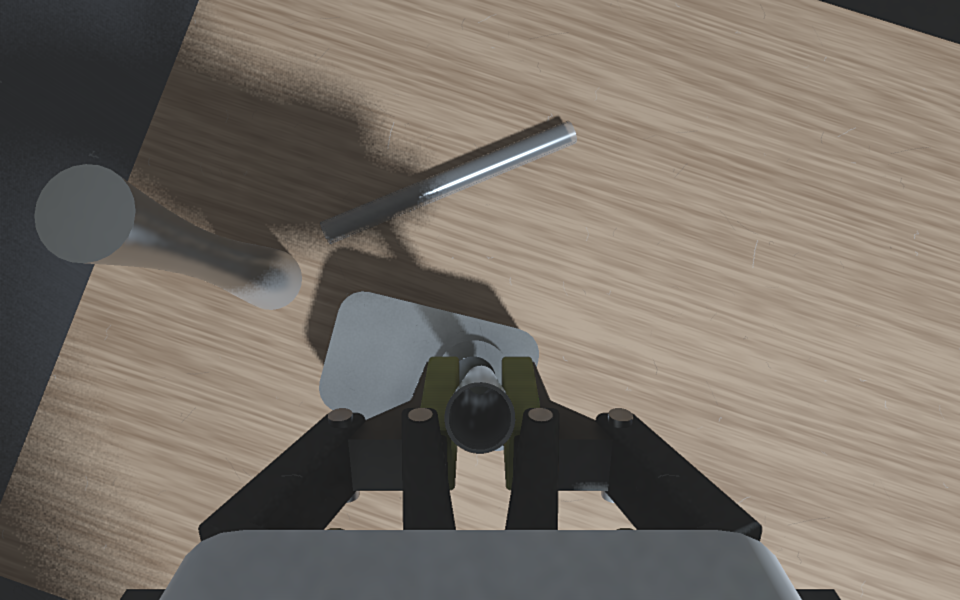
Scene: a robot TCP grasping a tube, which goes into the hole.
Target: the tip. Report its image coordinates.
(480, 381)
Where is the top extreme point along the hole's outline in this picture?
(473, 356)
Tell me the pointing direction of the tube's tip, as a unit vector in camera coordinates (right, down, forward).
[0.00, 0.09, 1.00]
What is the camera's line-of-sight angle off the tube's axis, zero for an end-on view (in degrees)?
3°
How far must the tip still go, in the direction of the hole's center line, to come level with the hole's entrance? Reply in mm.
Hard to tell when looking along the axis: roughly 1 to 23 mm. A look from the side would help.
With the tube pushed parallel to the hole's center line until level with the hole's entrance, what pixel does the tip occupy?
(480, 379)
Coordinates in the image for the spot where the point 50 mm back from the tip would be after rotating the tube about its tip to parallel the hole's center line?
(480, 390)
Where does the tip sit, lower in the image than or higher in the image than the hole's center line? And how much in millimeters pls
Lower, 0.1 mm
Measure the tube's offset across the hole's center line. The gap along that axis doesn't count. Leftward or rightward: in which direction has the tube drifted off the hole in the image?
Rightward
